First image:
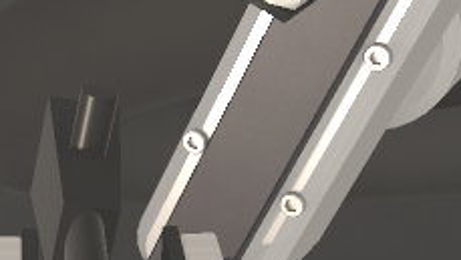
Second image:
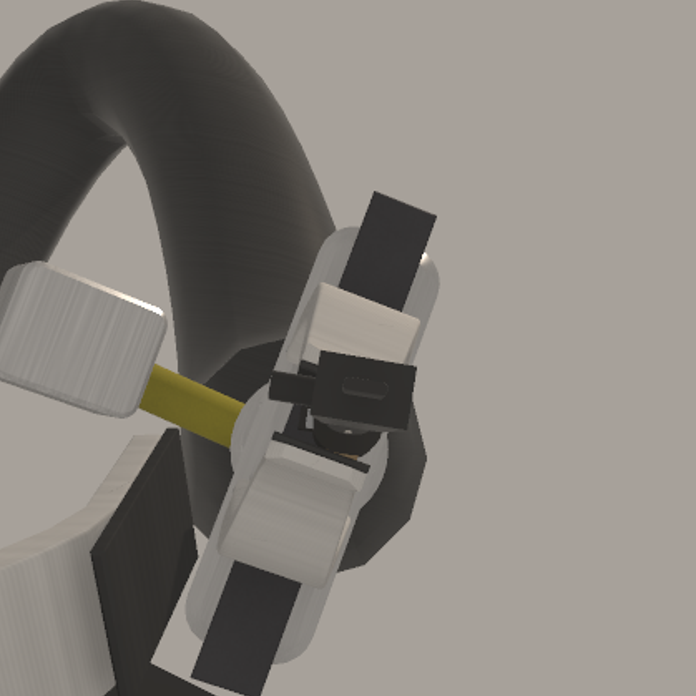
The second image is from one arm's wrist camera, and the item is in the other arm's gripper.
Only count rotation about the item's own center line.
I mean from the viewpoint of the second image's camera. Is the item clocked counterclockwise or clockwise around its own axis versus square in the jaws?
counterclockwise

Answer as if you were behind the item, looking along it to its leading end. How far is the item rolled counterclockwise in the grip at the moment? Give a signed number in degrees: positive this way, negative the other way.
-11
